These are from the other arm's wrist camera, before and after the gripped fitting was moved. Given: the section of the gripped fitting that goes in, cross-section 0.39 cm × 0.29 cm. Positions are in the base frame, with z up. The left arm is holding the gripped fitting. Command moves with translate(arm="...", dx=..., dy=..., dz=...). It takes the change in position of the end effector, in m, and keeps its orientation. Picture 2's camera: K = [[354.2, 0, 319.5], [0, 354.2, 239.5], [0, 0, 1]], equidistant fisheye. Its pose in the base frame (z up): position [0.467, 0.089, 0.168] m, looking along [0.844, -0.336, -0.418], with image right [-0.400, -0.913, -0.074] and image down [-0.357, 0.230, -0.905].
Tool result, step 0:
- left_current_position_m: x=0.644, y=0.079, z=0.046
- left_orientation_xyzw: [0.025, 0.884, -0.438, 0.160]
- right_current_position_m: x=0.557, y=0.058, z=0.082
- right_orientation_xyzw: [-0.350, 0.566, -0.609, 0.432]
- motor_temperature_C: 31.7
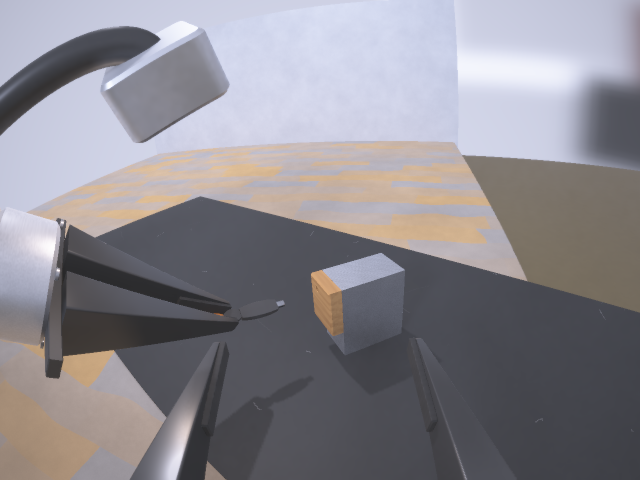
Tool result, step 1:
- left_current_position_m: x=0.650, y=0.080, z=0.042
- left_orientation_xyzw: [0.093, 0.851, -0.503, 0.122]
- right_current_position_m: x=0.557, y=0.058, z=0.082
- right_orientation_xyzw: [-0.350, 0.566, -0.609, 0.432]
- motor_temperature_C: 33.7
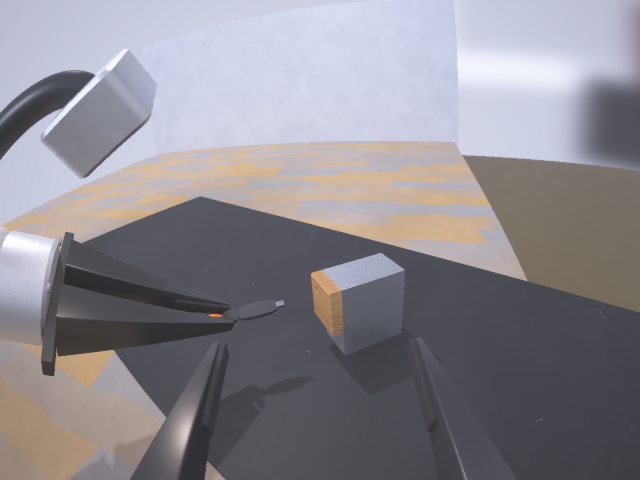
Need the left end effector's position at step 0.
x=0.644, y=0.079, z=0.046
